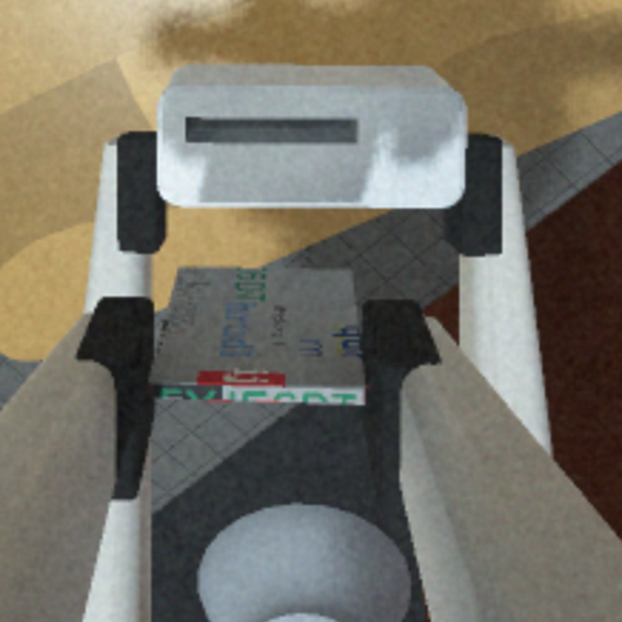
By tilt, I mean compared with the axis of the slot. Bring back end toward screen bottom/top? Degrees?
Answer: Toward screen top, 5°
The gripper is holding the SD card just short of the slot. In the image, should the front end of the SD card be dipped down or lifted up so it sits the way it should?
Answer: down
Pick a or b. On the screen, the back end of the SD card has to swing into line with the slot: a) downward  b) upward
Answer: b
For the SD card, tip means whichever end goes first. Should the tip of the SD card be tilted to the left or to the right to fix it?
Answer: The tip should be tilted to the left.
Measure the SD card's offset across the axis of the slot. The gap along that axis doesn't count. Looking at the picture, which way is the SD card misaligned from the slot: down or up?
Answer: Down
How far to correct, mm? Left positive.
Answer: -1 mm
